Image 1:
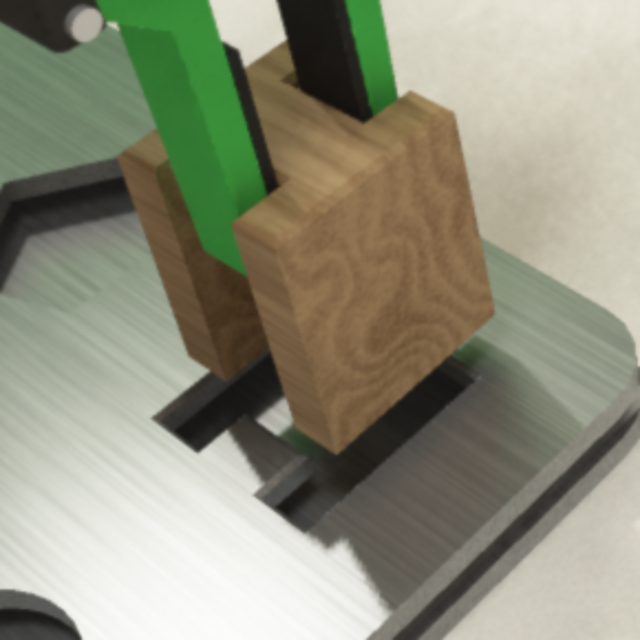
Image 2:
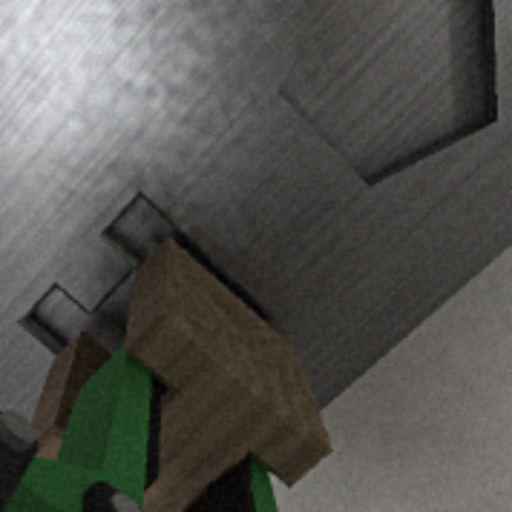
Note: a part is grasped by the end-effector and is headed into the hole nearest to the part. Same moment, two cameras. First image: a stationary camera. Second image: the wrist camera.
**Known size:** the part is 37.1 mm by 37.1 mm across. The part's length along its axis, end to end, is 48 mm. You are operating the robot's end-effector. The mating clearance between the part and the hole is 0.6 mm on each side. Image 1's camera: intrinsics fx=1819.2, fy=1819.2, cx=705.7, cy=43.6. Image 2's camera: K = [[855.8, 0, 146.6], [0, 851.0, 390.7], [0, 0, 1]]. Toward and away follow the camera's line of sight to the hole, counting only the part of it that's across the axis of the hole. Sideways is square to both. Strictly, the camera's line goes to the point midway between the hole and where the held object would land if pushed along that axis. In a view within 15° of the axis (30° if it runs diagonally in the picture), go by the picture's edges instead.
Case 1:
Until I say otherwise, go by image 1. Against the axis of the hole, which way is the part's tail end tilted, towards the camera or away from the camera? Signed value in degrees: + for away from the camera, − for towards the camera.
1
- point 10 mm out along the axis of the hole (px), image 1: (304, 357)
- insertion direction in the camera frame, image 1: [0.08, 0.78, 0.62]
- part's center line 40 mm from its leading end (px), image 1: (295, 165)
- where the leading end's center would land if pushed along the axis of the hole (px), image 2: (174, 343)
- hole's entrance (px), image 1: (316, 396)
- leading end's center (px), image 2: (173, 353)
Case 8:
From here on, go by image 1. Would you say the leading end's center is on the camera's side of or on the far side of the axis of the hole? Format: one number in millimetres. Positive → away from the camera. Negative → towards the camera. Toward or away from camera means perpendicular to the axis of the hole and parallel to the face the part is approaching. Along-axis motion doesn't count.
4.5
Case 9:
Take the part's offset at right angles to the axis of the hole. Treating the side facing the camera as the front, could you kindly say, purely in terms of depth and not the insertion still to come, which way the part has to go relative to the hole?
Toward the front
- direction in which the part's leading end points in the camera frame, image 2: [0.03, -0.41, 0.91]
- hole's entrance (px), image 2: (145, 320)
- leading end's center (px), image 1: (344, 340)
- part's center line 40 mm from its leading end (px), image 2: (173, 438)
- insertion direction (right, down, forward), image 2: [0.04, -0.40, 0.92]
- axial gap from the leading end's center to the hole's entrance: 6.4 mm
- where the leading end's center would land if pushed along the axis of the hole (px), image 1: (351, 364)
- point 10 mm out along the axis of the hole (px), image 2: (143, 335)
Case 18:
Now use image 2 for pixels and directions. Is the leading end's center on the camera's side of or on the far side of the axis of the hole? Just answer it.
far side
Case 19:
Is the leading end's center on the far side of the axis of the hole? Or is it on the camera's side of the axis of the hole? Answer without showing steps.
far side
